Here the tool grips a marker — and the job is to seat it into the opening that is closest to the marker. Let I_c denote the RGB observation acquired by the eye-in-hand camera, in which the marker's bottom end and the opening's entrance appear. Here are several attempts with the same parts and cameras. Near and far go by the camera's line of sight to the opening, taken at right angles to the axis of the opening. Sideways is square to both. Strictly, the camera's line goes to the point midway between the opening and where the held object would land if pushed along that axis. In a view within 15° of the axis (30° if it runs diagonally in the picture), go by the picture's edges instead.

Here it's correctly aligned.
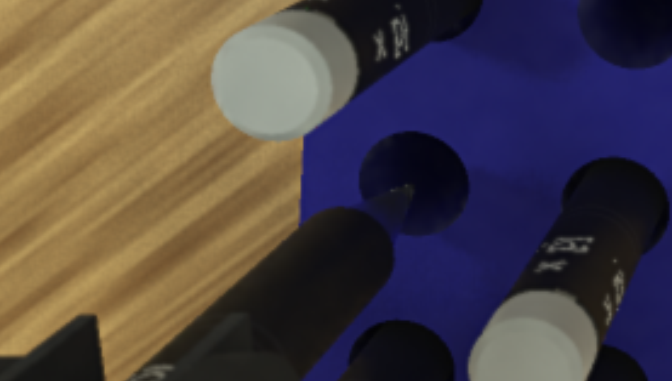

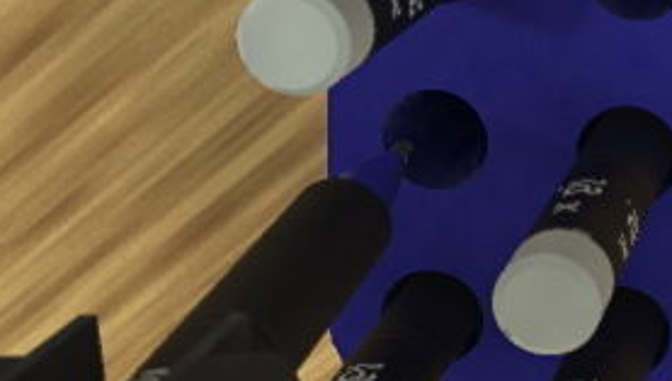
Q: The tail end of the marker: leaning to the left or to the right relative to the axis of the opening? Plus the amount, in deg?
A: 0°
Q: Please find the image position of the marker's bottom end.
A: (407, 144)
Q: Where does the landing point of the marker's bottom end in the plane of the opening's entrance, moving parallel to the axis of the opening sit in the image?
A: (433, 118)

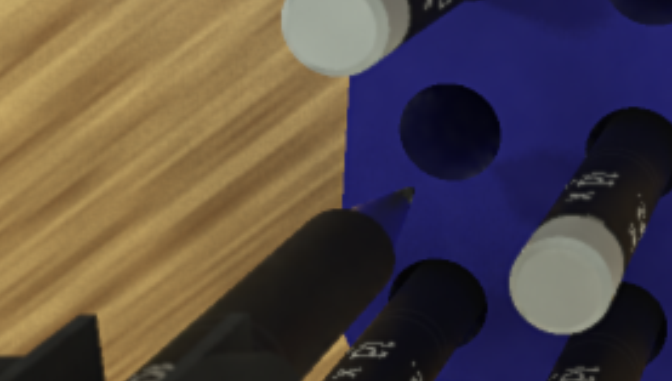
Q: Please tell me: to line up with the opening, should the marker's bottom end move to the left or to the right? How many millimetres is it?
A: Left, 0.3 mm
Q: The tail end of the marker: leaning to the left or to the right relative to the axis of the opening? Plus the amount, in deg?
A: 0°
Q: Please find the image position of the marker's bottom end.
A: (410, 190)
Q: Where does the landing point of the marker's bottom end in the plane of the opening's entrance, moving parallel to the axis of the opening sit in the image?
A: (453, 147)

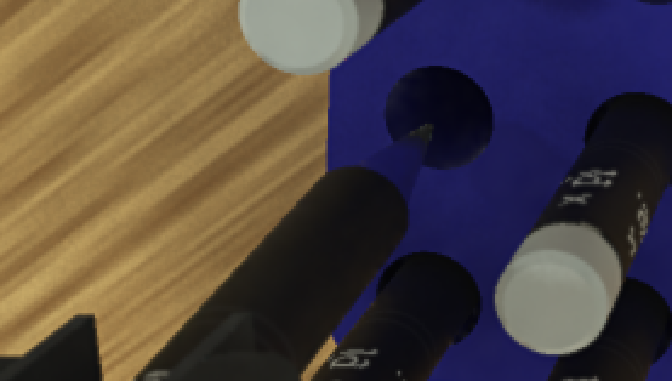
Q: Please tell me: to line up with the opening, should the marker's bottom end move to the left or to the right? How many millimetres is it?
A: Left, 0.5 mm
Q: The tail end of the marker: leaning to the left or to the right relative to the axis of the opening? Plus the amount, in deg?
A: Left, 2°
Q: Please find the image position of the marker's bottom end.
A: (429, 127)
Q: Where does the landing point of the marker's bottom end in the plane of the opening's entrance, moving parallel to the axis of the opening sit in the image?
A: (442, 113)

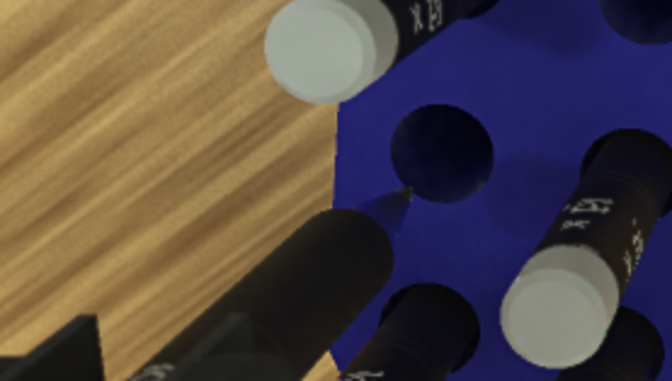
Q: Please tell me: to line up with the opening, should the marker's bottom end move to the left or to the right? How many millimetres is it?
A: Right, 0.2 mm
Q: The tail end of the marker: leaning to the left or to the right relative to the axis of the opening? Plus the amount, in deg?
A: 0°
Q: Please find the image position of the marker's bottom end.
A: (409, 189)
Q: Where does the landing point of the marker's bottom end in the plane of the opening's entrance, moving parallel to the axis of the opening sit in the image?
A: (441, 157)

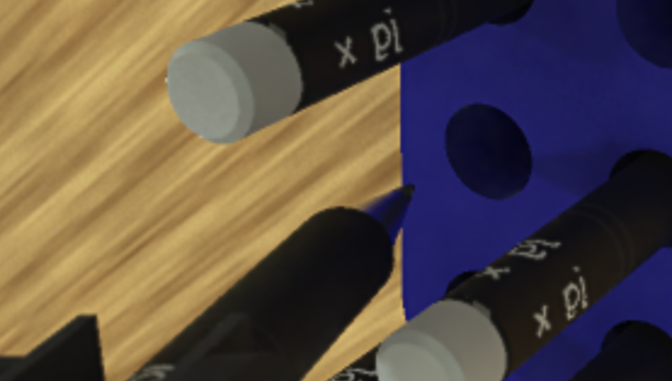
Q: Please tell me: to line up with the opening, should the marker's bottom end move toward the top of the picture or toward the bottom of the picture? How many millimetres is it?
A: Down, 1.2 mm
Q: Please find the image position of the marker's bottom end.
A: (410, 187)
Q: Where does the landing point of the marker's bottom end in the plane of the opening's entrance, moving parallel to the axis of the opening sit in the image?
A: (486, 142)

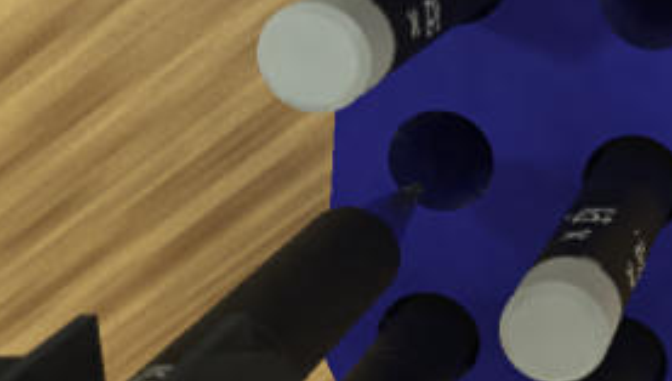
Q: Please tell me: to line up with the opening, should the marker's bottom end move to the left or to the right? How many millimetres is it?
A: Right, 0.1 mm
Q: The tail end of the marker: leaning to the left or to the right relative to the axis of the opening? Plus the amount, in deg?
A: Left, 1°
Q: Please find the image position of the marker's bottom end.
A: (418, 187)
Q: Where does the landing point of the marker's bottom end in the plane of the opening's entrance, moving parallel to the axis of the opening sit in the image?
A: (440, 164)

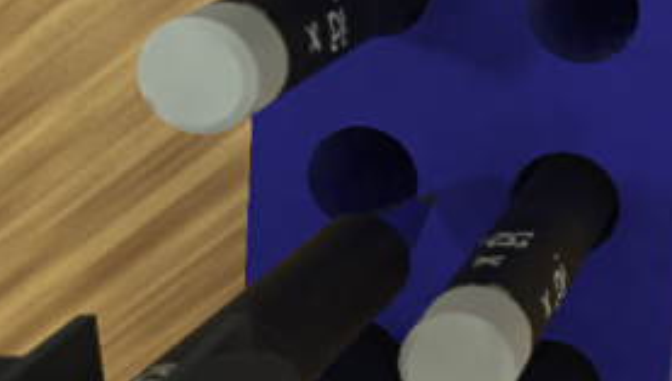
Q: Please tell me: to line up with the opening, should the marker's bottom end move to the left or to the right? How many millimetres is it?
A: Left, 8.9 mm
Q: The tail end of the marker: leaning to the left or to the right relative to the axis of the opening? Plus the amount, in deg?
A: Left, 2°
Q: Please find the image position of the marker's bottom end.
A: (431, 196)
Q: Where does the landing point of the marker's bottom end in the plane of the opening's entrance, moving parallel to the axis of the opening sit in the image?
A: (432, 195)
